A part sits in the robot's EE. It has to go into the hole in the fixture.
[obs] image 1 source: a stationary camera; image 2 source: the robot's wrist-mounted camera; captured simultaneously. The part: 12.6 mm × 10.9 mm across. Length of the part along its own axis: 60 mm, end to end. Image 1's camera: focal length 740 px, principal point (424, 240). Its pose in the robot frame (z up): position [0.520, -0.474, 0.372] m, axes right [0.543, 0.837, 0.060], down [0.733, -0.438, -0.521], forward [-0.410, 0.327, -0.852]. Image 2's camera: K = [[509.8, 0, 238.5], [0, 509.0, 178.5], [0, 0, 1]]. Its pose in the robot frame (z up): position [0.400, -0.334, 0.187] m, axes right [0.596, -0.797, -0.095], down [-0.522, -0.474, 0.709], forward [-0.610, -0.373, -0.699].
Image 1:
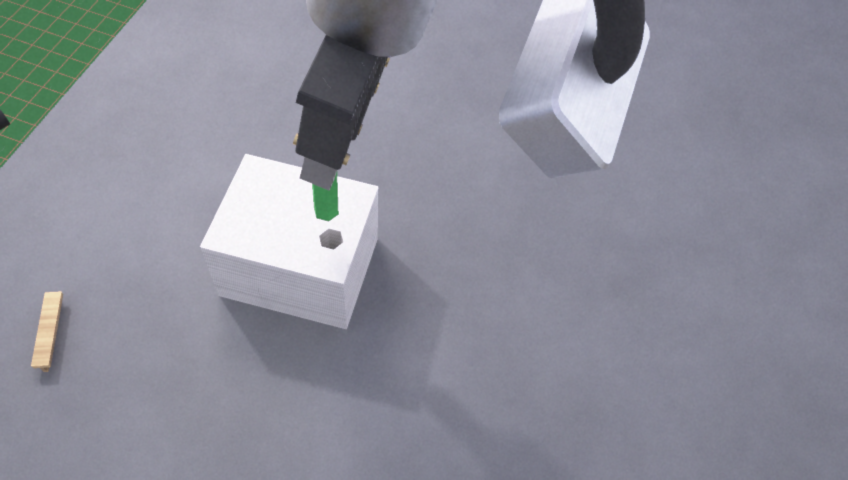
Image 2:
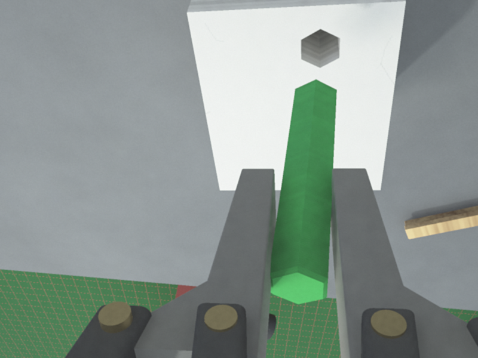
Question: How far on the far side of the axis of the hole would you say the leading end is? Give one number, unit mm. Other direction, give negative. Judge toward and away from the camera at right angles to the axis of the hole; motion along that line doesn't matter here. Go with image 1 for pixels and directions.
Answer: +2.1
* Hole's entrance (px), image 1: (331, 238)
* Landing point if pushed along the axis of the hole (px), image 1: (328, 235)
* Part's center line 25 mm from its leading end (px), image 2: (309, 161)
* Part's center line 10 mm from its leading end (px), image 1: (325, 199)
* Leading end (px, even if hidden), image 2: (315, 97)

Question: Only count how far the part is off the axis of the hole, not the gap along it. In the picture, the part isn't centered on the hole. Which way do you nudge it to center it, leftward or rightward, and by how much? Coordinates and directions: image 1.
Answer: Rightward, 1.2 mm

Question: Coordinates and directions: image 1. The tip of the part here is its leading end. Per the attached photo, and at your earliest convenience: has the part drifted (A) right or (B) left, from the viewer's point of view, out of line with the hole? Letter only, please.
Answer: B
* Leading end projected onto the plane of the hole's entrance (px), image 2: (315, 54)
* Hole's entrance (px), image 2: (320, 49)
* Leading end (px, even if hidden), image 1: (326, 212)
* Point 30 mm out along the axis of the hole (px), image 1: (328, 205)
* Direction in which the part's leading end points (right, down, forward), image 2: [0.16, -0.71, 0.69]
